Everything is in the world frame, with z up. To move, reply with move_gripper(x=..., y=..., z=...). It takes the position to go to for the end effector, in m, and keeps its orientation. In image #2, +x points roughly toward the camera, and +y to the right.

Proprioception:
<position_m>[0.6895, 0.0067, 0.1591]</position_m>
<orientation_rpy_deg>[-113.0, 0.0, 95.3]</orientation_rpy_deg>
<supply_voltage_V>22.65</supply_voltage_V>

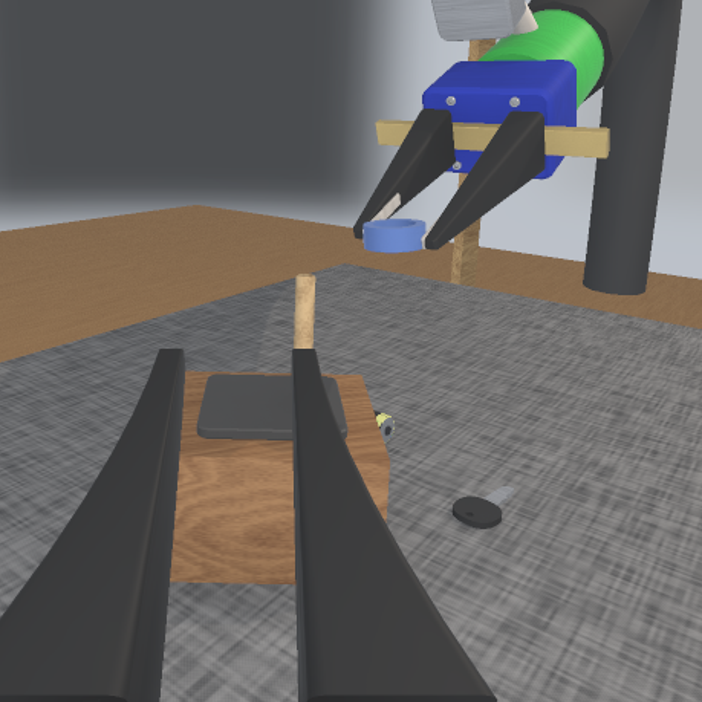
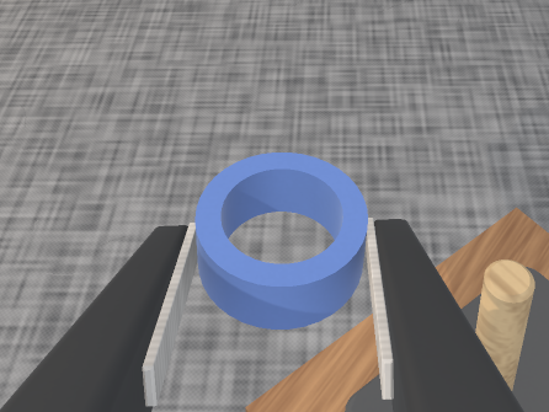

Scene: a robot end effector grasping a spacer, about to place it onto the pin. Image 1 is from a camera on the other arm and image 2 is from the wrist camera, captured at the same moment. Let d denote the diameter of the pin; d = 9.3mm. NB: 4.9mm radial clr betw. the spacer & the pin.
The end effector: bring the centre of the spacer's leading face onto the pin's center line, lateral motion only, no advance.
move_gripper(x=0.6782, y=0.0469, z=0.1591)
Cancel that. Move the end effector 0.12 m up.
move_gripper(x=0.6895, y=0.0067, z=0.2791)
